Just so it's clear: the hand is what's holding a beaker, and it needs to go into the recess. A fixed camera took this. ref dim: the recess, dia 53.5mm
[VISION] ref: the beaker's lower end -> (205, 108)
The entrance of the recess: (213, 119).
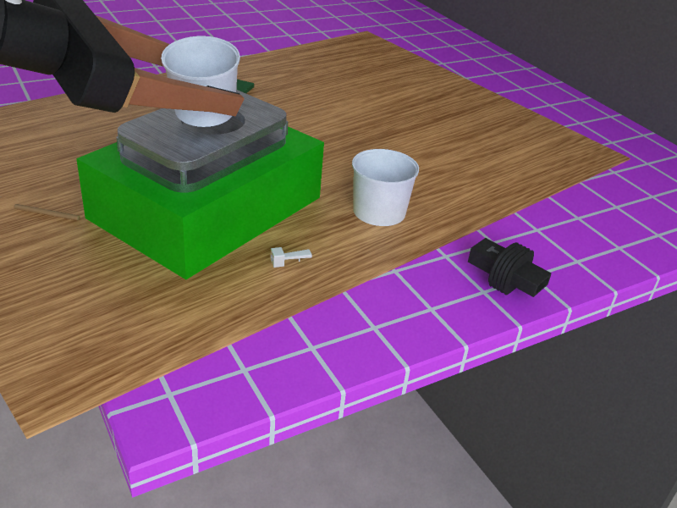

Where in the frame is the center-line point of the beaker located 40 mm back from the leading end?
(201, 66)

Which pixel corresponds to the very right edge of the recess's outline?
(245, 119)

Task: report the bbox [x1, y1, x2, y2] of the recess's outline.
[181, 105, 244, 134]

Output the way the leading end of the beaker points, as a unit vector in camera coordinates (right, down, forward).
[-0.07, 0.69, 0.72]

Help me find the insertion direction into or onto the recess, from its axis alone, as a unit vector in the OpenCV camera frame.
[-0.08, 0.81, 0.58]

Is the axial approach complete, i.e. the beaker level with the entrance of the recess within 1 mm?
no

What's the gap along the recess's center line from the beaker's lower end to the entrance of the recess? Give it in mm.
11.6 mm

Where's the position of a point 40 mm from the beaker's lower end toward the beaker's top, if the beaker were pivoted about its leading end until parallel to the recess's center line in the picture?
(203, 62)

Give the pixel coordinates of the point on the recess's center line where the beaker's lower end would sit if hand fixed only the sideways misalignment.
(213, 107)

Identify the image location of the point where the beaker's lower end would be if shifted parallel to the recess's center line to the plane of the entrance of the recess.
(205, 121)

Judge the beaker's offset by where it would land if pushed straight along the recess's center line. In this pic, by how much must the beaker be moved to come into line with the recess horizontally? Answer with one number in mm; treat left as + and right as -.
-6.5 mm

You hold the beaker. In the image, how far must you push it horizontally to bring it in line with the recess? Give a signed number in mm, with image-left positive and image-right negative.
-6.5 mm

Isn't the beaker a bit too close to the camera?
Yes

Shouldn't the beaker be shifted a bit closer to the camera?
No

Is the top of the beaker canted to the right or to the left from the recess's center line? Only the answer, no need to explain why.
left

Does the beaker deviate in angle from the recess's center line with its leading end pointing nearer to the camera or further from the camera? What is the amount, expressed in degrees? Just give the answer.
further, 10°

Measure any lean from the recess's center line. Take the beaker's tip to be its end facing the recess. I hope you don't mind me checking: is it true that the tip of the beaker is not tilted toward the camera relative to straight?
Yes
